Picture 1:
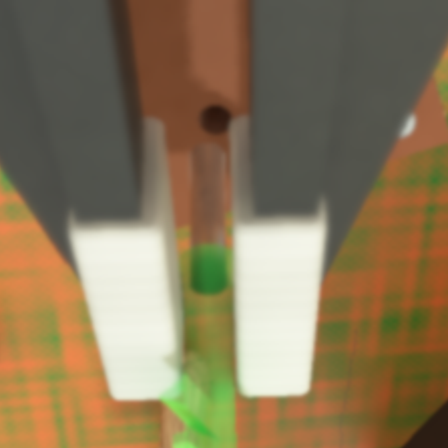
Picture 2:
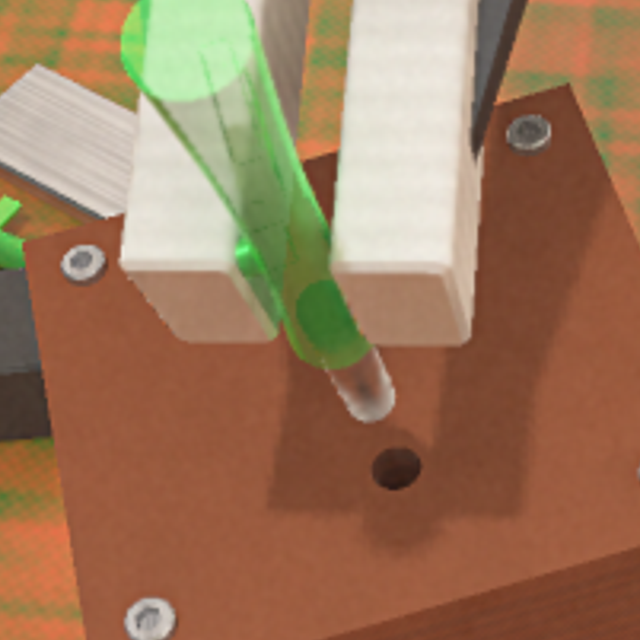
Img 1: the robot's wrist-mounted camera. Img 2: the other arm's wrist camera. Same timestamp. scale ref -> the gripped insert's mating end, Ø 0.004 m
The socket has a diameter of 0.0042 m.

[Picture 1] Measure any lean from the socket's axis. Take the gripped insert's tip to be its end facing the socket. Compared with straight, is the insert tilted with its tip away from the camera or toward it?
It's tilted with its tip toward the camera.
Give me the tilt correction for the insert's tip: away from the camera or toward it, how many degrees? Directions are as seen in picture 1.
Away from the camera, 15°
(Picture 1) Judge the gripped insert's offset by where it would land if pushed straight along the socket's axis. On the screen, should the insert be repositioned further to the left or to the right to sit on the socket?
It should be repositioned further to the right.
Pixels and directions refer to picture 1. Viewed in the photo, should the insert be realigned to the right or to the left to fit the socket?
Right
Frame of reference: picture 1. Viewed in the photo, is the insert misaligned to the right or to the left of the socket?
Left
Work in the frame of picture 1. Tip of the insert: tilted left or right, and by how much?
Left by 2°
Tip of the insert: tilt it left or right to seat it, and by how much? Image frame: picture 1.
Right by 2°
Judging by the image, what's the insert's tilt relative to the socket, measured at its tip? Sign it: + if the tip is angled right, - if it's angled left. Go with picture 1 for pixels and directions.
-2°
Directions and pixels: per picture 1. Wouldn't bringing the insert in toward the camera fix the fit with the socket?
No
